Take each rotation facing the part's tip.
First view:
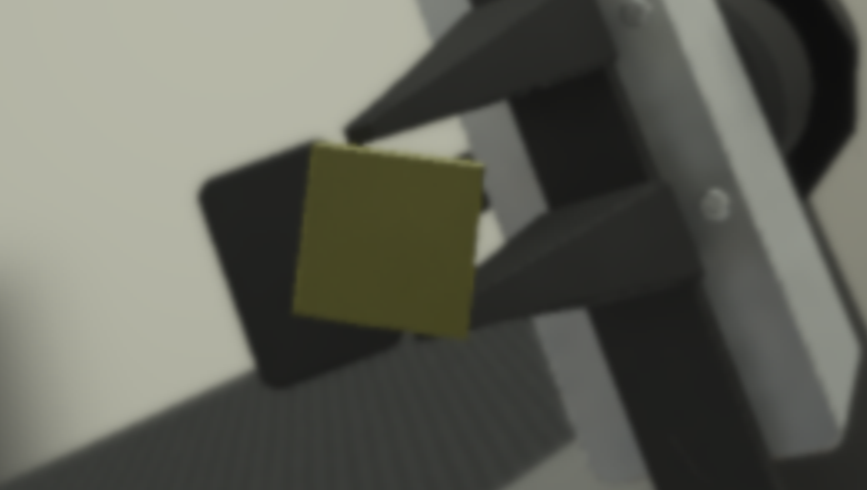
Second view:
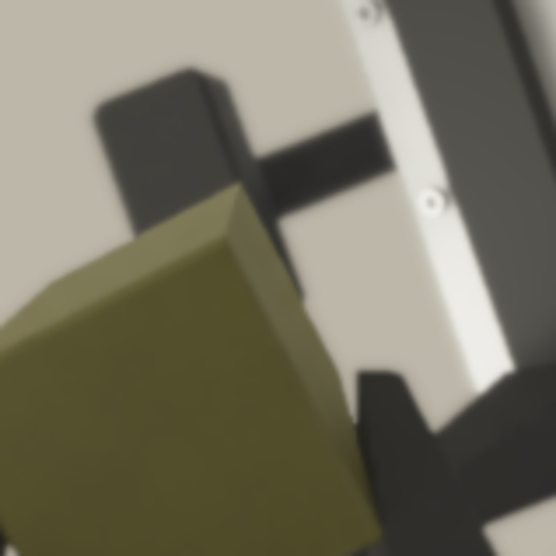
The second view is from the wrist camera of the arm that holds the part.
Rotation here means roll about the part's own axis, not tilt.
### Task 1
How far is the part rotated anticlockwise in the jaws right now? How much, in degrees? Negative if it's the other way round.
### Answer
-26
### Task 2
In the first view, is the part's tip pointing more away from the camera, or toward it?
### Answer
Toward
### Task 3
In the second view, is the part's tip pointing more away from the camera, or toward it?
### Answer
Away
